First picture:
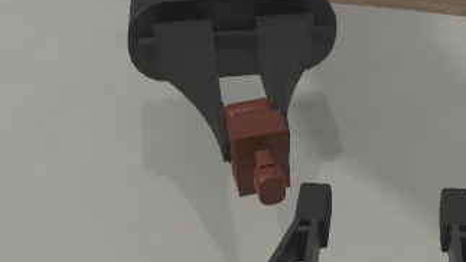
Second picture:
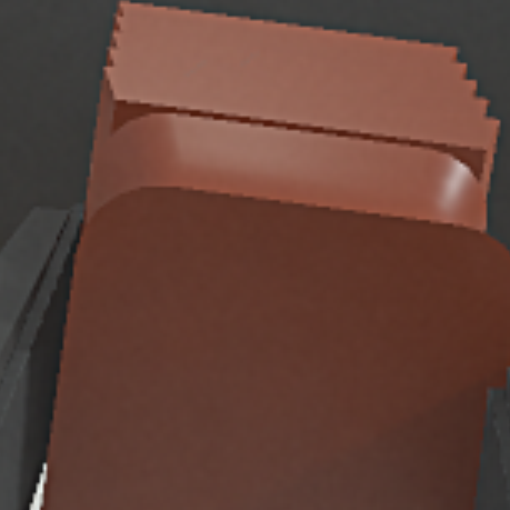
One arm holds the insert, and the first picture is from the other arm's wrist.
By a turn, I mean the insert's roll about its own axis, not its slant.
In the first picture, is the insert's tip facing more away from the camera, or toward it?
Toward
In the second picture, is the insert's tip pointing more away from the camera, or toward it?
Away
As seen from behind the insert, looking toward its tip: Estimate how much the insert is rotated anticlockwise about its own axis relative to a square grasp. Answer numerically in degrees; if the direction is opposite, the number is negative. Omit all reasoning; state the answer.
-3.3
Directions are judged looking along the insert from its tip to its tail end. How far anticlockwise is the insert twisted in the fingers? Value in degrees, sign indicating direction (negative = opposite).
3.3
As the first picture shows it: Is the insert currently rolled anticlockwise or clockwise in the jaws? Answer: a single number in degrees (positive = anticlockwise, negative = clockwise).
3.3
